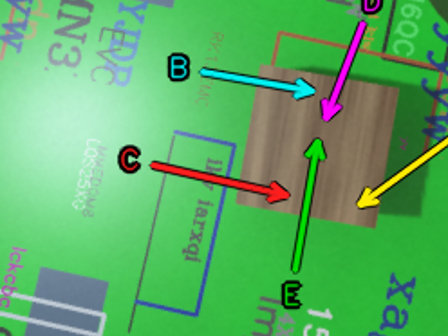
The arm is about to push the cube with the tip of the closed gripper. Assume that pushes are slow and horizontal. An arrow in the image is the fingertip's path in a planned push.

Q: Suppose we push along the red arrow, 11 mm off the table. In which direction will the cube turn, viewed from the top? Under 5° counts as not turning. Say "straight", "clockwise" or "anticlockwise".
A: anticlockwise
